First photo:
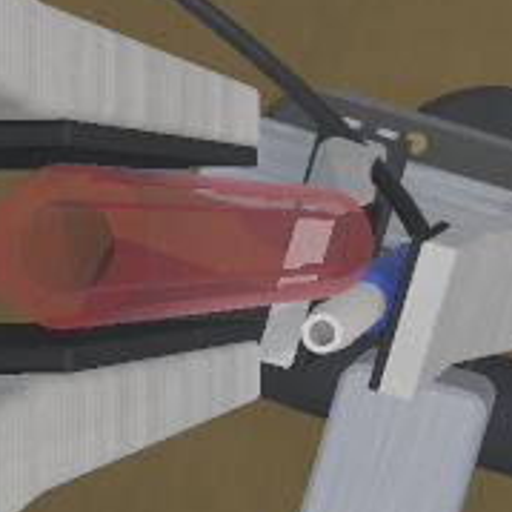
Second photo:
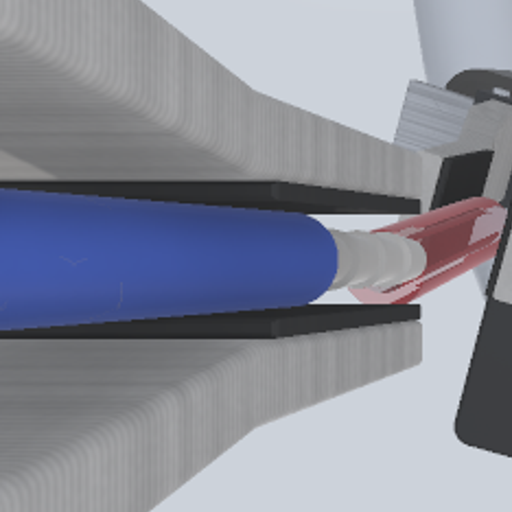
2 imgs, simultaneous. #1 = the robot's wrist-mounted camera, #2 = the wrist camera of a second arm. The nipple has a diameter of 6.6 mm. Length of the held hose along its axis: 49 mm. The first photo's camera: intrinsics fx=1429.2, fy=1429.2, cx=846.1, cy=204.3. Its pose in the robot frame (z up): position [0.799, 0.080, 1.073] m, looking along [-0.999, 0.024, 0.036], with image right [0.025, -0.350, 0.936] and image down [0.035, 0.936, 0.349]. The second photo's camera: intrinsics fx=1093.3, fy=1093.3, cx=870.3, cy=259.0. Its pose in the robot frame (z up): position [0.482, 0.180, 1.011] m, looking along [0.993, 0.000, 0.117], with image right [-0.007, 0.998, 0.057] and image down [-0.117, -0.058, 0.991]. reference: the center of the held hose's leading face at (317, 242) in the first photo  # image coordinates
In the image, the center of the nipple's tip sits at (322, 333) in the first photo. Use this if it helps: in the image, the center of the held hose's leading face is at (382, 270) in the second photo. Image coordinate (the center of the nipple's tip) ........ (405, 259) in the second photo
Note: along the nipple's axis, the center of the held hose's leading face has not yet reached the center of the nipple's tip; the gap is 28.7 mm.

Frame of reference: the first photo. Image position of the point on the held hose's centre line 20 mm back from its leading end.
(238, 243)

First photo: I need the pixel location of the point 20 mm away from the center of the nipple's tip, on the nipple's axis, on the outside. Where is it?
(281, 362)

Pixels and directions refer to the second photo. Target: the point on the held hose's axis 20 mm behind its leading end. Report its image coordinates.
(428, 250)

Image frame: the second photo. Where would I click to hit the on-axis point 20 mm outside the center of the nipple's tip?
(466, 259)

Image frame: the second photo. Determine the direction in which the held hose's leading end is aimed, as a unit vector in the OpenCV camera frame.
[0.05, 0.16, -0.99]

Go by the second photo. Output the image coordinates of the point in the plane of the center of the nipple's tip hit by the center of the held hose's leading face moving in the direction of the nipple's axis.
(278, 272)

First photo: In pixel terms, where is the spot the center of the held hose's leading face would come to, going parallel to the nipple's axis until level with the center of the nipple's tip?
(369, 219)

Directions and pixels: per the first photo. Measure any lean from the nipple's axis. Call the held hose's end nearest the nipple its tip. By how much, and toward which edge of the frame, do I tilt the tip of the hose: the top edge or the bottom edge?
6° toward the top edge

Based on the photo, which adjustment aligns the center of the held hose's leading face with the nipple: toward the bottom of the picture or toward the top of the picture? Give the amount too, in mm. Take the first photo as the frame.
14.5 mm down

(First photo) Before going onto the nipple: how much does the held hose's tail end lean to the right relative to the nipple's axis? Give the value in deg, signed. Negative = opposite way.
-8
